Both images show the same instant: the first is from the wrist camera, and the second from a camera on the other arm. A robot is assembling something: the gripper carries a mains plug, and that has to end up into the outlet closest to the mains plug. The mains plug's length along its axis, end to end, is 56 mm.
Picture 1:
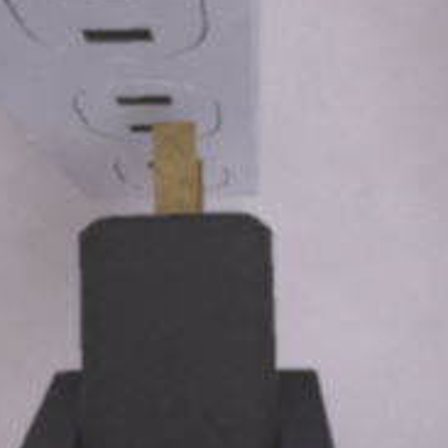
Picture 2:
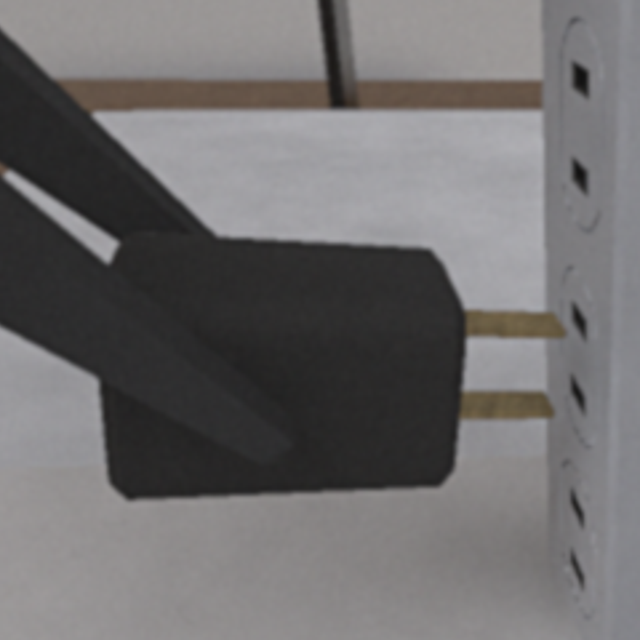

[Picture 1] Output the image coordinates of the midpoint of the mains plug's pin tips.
(179, 142)
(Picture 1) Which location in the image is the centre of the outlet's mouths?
(149, 115)
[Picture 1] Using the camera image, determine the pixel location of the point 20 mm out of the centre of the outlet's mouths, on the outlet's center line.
(152, 244)
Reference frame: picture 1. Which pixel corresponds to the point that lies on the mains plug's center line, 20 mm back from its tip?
(182, 268)
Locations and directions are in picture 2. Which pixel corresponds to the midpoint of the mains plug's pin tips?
(555, 365)
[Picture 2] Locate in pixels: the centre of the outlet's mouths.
(578, 358)
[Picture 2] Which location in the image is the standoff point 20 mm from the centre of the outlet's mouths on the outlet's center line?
(445, 373)
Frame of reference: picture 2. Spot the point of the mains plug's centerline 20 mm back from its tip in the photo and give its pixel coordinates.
(415, 364)
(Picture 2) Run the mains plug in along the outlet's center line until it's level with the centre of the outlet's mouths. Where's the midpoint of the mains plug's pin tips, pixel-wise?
(586, 362)
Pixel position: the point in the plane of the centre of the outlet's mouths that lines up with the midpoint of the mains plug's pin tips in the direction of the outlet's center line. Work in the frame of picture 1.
(178, 111)
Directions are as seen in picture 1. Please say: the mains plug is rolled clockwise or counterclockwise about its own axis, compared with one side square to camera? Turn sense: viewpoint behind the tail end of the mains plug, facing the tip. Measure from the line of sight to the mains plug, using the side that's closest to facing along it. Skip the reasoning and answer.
counterclockwise
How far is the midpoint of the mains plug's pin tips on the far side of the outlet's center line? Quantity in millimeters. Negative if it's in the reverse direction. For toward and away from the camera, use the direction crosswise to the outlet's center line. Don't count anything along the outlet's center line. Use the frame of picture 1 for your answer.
-2.2
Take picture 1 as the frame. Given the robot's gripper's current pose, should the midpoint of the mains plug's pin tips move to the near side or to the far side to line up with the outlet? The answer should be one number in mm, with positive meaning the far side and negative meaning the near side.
2.2
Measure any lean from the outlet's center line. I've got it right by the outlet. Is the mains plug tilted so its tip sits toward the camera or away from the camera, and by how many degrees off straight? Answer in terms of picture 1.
Tip away from the camera, 8°
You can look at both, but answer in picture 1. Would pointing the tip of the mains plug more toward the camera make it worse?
No
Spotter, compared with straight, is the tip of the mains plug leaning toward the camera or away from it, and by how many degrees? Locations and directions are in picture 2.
Away from the camera, 5°
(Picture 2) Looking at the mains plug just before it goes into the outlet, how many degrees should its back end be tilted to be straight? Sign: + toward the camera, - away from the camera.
-5°
